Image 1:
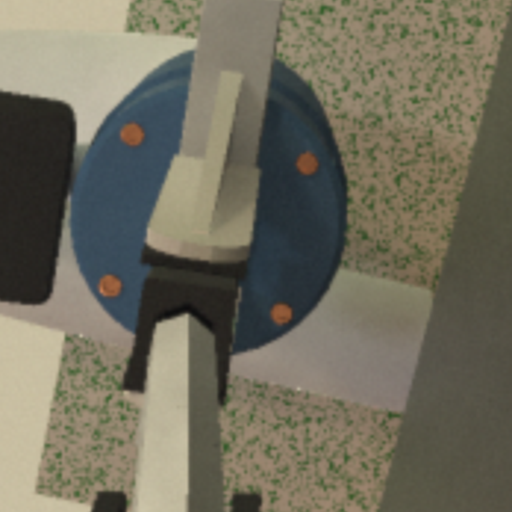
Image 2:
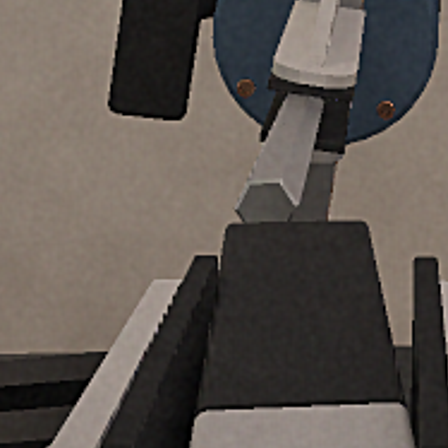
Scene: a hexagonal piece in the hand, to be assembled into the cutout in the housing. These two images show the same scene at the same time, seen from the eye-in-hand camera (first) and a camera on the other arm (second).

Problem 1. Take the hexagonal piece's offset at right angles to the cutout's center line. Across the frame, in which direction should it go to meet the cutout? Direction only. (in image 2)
right

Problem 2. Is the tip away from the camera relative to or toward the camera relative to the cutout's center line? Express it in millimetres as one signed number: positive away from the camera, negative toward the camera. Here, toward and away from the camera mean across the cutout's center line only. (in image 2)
0.6

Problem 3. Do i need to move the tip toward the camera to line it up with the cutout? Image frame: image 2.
yes

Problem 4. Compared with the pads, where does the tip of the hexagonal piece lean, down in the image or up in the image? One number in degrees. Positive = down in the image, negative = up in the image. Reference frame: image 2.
-3

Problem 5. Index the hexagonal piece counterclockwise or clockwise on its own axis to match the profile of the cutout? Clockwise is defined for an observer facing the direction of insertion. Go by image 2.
counterclockwise

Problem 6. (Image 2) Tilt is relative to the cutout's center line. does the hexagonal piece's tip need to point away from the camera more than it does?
yes
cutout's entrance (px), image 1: (183, 335)
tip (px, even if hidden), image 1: (181, 345)
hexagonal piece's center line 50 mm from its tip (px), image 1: (178, 484)
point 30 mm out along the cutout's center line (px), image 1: (172, 376)
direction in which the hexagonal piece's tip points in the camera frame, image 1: [-0.10, -0.19, 0.98]
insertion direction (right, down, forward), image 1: [-0.06, -0.11, 0.99]
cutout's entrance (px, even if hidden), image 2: (297, 283)
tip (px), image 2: (266, 207)
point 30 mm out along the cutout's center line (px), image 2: (295, 200)
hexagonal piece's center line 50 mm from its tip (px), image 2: (292, 134)
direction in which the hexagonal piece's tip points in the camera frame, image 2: [0.06, 0.11, -0.99]
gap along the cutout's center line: 28.6 mm
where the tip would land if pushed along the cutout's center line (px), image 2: (261, 289)
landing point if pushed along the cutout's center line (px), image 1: (191, 310)

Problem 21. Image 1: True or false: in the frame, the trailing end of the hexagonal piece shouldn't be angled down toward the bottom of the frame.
True
